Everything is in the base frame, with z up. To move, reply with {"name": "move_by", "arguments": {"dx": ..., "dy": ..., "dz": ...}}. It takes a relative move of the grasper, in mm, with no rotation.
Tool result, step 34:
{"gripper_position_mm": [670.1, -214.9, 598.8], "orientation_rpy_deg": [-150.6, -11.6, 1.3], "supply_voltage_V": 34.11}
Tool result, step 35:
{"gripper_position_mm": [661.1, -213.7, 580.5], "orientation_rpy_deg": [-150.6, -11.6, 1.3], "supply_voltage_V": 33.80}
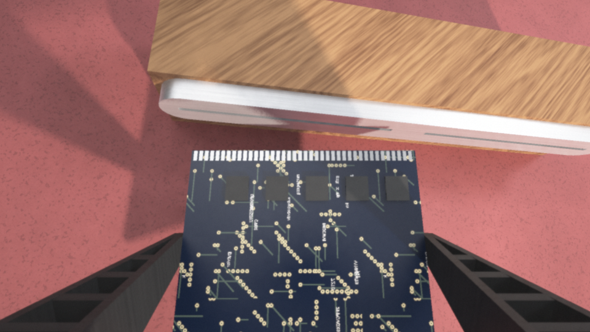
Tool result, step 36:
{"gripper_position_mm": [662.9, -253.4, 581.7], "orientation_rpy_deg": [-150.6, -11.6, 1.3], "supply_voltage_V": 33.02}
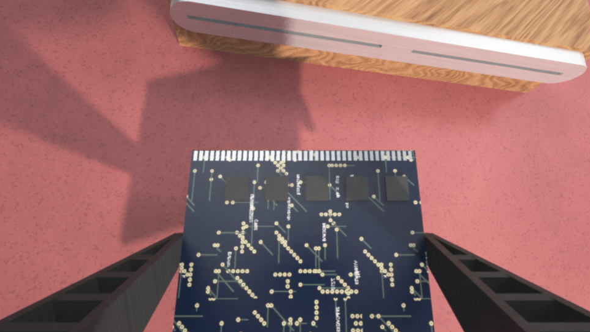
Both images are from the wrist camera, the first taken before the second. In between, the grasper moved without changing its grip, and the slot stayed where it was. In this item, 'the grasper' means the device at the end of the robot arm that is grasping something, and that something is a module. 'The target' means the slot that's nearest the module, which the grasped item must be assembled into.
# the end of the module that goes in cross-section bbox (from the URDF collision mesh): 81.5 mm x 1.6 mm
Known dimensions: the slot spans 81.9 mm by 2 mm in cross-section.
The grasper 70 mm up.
{"name": "move_by", "arguments": {"dx": 0.0, "dy": 0.0, "dz": 70.0}}
